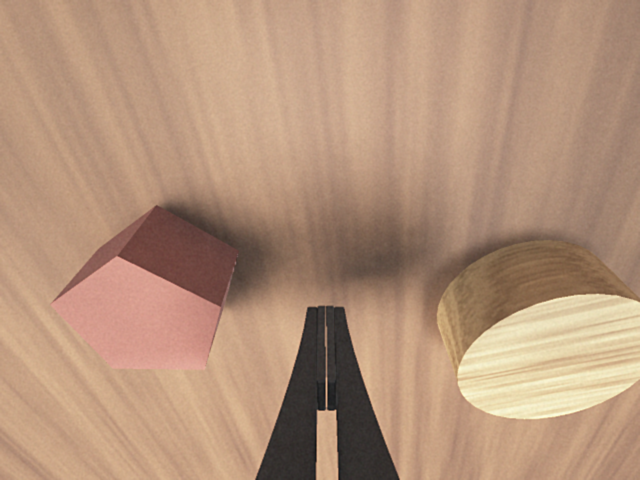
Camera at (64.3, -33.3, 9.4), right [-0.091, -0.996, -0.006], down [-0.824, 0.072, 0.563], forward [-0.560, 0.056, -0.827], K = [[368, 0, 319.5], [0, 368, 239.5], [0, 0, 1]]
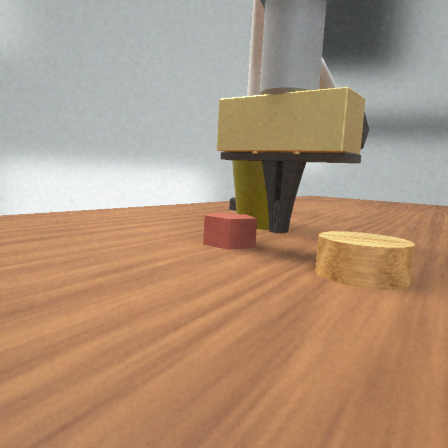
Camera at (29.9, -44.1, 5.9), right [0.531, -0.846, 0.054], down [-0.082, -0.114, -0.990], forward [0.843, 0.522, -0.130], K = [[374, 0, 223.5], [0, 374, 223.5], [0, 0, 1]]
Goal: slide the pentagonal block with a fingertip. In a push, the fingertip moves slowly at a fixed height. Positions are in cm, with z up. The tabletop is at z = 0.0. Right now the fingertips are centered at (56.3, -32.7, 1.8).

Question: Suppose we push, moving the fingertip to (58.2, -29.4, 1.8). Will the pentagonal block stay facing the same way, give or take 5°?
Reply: No
